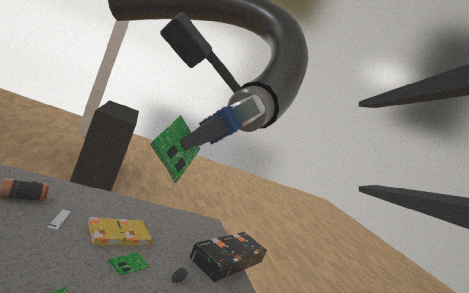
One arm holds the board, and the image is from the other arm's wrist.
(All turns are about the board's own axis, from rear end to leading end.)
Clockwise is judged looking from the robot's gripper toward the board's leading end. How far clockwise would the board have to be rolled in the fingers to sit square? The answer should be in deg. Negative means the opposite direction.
10
